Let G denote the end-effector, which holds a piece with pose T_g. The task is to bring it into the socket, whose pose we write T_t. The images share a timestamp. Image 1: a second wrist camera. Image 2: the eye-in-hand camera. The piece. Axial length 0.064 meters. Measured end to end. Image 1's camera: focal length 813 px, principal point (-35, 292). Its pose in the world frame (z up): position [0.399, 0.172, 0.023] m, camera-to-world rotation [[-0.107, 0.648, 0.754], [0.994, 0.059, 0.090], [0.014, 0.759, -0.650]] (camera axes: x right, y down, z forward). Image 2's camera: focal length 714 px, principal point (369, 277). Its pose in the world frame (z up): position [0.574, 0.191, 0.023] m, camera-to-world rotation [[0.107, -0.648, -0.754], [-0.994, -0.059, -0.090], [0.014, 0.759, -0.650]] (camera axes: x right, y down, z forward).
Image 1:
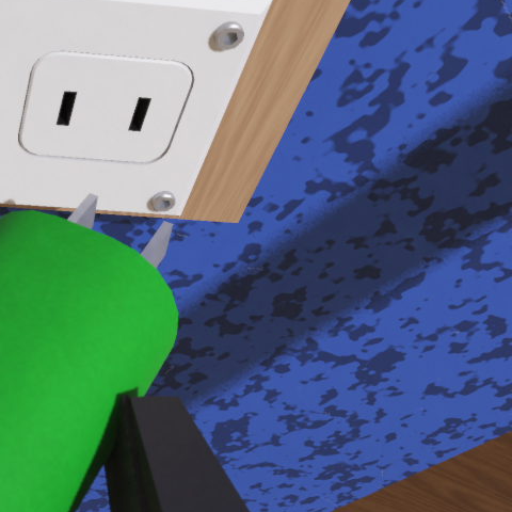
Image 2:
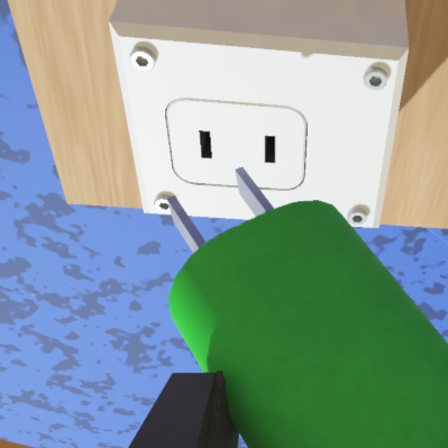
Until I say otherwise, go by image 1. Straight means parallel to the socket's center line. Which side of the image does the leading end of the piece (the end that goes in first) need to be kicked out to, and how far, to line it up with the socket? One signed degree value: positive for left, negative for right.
29°
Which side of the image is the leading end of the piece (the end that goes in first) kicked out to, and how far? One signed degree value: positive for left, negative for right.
-29°
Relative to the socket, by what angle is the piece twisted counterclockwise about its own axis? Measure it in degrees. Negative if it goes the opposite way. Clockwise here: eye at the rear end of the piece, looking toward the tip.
+6
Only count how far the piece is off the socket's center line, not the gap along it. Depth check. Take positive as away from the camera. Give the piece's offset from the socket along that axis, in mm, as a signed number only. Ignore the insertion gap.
+6.8
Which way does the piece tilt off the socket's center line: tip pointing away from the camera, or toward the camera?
away
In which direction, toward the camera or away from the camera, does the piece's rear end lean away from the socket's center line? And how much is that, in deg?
toward, 16 deg
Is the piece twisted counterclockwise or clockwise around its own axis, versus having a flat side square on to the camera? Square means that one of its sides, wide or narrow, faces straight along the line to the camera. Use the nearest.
counterclockwise
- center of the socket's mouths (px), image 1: (103, 111)
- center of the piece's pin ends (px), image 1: (128, 222)
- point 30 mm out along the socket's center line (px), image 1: (128, 238)
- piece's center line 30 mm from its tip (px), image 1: (39, 339)
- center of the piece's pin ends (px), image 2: (207, 193)
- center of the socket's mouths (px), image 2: (238, 147)
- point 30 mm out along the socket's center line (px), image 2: (219, 258)
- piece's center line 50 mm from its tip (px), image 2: (363, 416)
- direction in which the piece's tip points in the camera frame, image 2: [-0.55, -0.69, 0.47]
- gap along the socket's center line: 2.03 cm
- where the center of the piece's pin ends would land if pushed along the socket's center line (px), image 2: (221, 121)
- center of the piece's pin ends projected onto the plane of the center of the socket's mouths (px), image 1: (111, 141)
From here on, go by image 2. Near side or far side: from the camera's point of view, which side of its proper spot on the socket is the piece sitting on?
Near side
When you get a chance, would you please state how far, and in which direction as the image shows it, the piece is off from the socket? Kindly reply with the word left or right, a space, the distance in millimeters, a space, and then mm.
left 4.0 mm
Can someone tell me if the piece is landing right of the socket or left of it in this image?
It's landing left of it.
